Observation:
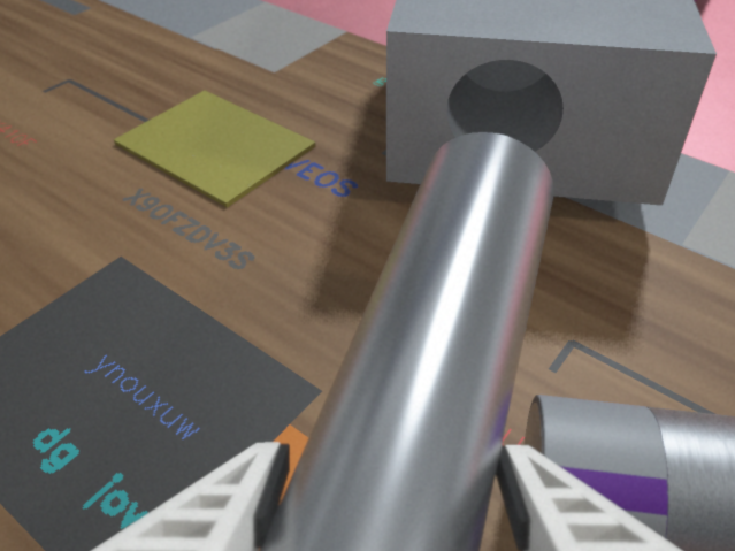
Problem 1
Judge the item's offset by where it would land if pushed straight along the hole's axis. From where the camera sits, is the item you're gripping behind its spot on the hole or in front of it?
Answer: In front
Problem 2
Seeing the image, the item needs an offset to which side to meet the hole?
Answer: The right
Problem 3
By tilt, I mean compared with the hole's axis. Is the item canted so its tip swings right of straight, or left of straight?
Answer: Right
